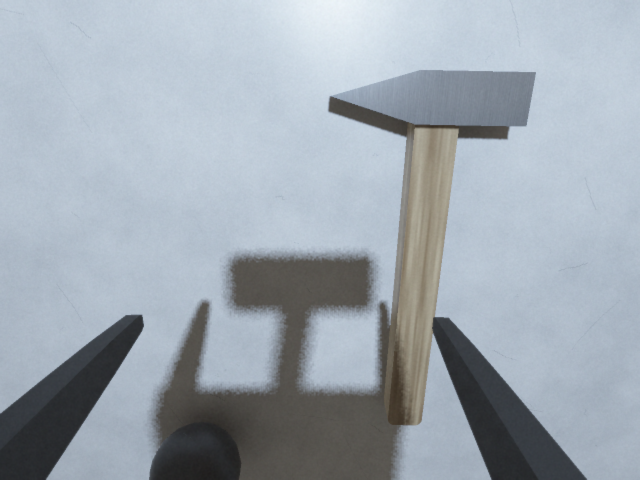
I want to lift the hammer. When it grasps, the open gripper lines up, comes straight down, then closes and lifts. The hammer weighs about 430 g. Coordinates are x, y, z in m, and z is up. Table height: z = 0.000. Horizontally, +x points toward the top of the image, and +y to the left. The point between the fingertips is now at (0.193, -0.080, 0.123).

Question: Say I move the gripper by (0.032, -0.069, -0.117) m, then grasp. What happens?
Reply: It's held firmly, and lifts cleanly.

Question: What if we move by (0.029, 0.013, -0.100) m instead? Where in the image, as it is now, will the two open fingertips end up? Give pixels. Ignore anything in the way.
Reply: (189, 173) and (363, 175)

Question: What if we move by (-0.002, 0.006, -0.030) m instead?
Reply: (160, 284) and (396, 286)

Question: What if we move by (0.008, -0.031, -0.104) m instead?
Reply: (275, 210) and (441, 211)

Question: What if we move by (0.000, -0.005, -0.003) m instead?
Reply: (163, 315) and (446, 317)

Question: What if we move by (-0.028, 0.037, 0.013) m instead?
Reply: (18, 423) and (315, 426)

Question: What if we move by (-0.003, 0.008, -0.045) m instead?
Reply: (170, 272) and (385, 274)

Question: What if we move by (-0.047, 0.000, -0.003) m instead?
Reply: (165, 431) and (418, 433)
